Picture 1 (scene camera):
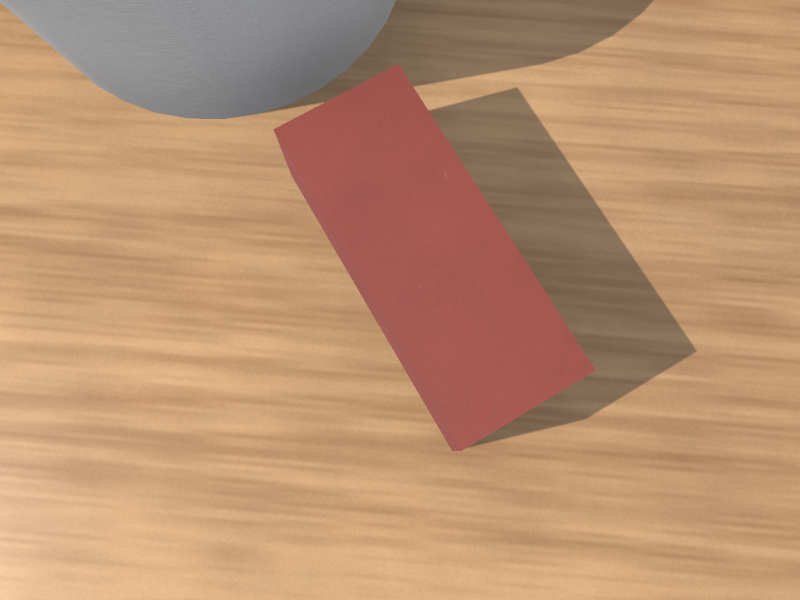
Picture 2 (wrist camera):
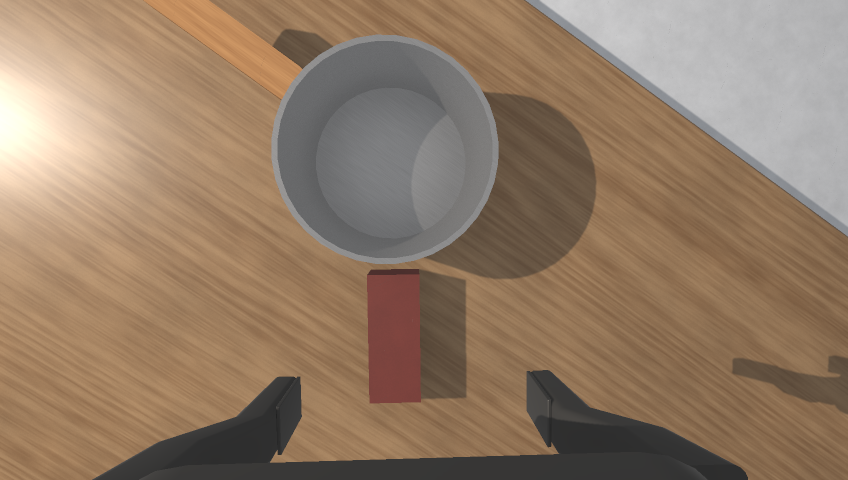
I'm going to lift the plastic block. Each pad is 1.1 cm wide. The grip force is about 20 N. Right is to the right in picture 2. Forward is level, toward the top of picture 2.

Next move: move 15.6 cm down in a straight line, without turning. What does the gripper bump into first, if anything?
Nothing
